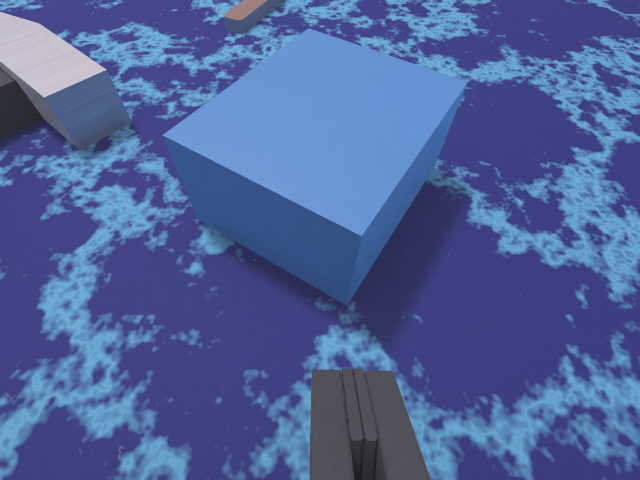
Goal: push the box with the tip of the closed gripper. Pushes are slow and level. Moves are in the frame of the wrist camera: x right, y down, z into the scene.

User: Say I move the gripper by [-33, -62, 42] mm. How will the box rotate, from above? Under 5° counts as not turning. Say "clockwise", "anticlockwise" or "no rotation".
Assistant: clockwise

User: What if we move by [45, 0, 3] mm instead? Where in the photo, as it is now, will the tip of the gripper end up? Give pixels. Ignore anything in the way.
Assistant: [523, 401]

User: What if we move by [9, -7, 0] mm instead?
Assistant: [386, 378]
